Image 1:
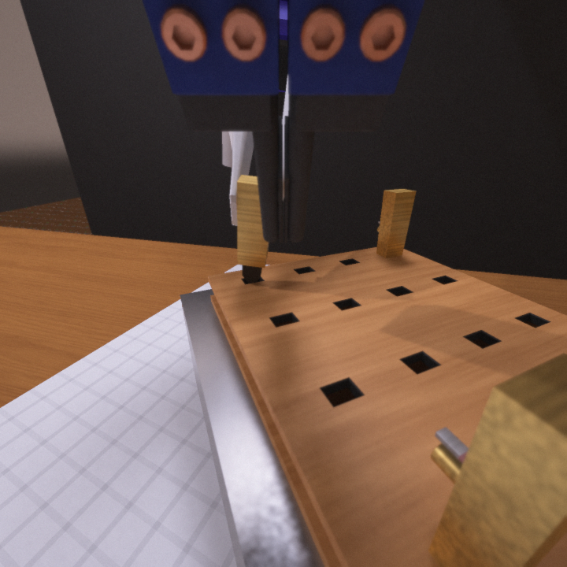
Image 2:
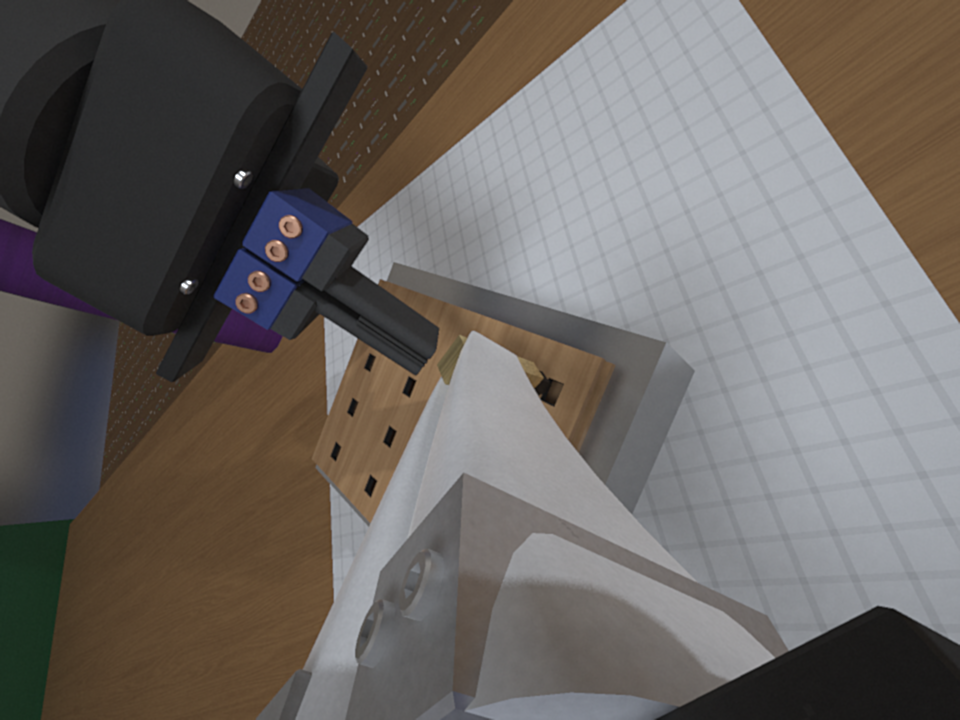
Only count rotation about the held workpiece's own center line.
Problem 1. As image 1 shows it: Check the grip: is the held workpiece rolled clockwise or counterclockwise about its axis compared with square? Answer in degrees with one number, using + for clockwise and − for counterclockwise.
+3

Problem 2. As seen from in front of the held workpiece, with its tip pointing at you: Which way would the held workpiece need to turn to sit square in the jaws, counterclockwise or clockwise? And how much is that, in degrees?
3° clockwise

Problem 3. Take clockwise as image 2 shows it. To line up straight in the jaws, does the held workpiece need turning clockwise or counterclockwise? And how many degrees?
3° counterclockwise
